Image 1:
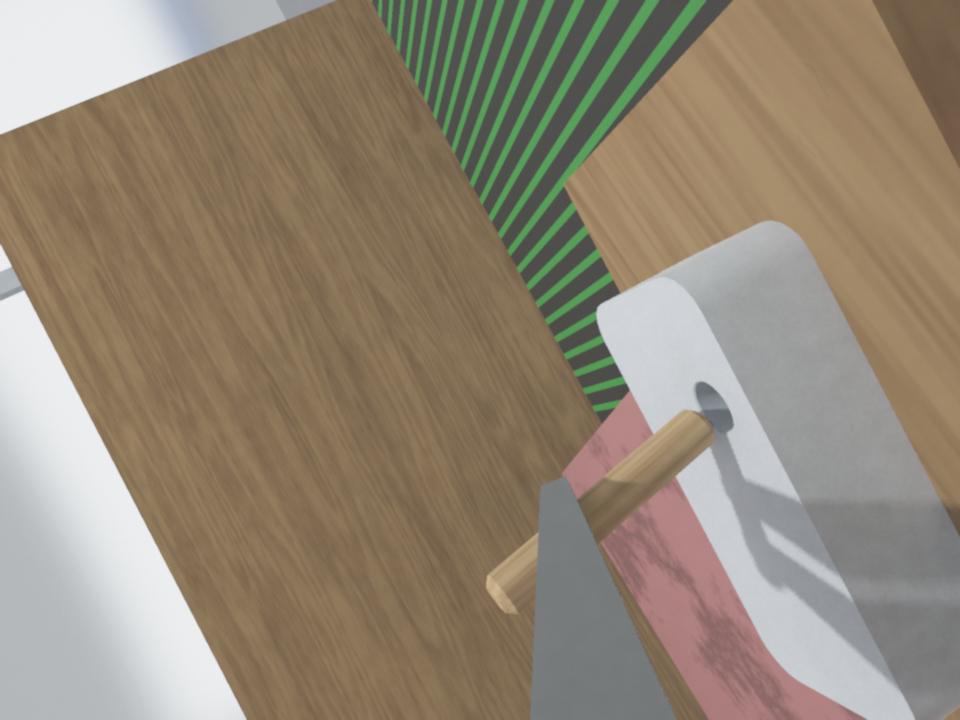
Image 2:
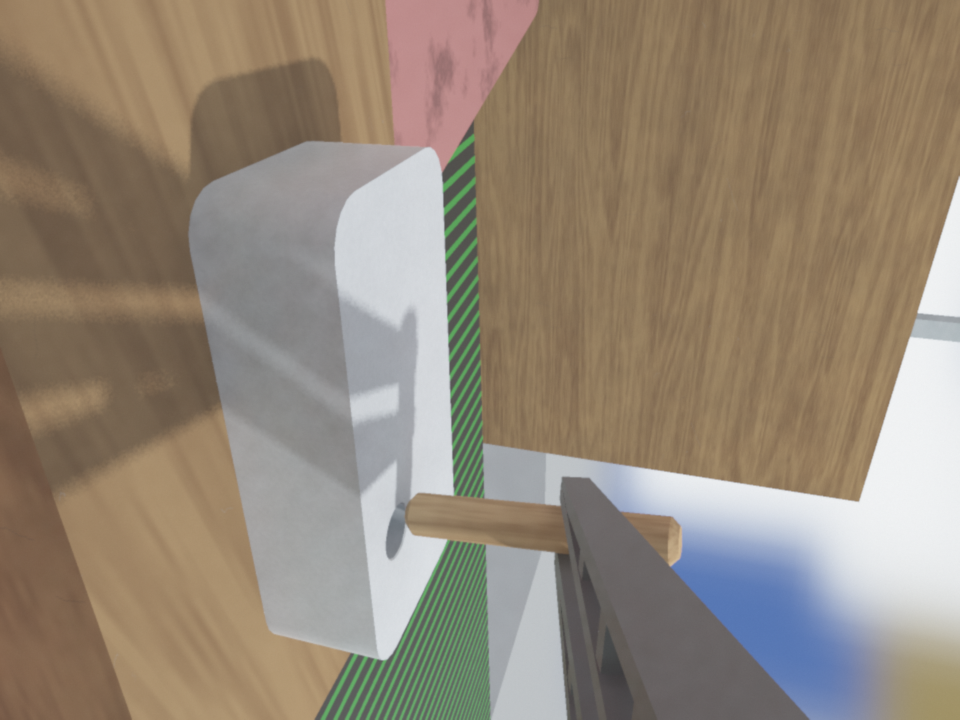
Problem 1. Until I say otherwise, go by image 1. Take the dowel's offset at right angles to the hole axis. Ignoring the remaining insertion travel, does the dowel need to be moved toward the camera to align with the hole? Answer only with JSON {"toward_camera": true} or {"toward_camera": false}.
{"toward_camera": true}
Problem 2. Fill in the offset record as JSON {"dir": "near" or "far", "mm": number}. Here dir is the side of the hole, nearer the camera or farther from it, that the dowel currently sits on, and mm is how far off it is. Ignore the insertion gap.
{"dir": "far", "mm": 3}
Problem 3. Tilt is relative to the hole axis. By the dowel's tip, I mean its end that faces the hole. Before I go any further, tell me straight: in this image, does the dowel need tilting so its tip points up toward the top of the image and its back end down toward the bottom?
No
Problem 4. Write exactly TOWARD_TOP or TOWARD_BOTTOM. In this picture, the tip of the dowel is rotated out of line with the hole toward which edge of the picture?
TOWARD_TOP
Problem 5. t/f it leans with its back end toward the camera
true
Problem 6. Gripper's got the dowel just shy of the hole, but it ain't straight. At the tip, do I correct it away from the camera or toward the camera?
Toward
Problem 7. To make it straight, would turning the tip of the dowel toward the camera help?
Yes
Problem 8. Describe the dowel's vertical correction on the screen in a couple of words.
Move it up
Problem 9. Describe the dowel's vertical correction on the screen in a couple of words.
Move it up
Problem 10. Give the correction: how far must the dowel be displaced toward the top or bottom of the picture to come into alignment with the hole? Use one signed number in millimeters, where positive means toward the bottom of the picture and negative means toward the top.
-1 mm
